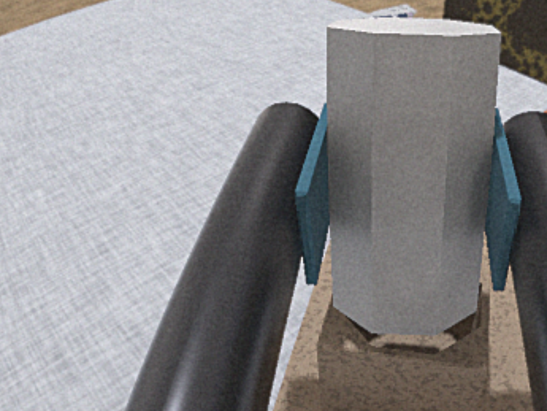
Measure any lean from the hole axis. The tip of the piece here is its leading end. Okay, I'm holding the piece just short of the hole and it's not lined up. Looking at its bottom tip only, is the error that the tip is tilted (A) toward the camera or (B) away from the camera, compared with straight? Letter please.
A
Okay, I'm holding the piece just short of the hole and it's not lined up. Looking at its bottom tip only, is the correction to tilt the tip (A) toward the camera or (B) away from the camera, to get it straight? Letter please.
B
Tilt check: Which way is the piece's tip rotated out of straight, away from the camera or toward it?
The tip is rotated 14° toward the camera.
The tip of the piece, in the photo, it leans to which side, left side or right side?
right
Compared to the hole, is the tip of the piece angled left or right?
Right.
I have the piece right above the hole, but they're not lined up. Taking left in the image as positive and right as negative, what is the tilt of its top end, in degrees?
4°
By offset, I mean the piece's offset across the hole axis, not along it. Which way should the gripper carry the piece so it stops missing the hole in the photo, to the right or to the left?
It should carry it to the right.
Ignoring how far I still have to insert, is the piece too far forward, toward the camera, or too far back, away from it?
It's too far forward.
